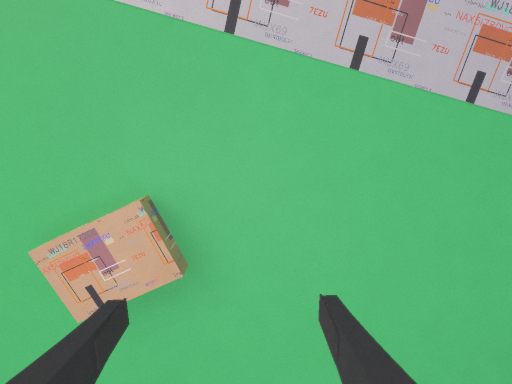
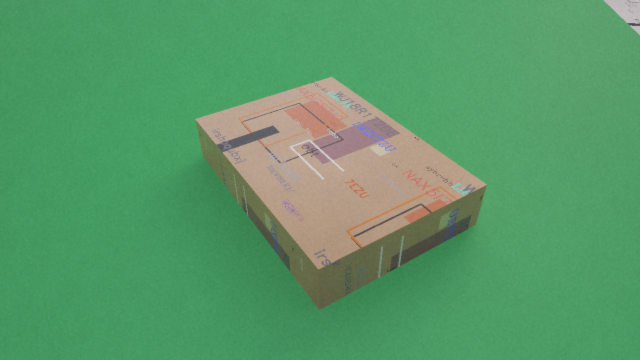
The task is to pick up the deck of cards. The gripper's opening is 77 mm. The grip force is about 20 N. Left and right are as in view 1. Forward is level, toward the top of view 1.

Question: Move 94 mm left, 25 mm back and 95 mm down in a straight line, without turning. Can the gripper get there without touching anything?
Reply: Yes
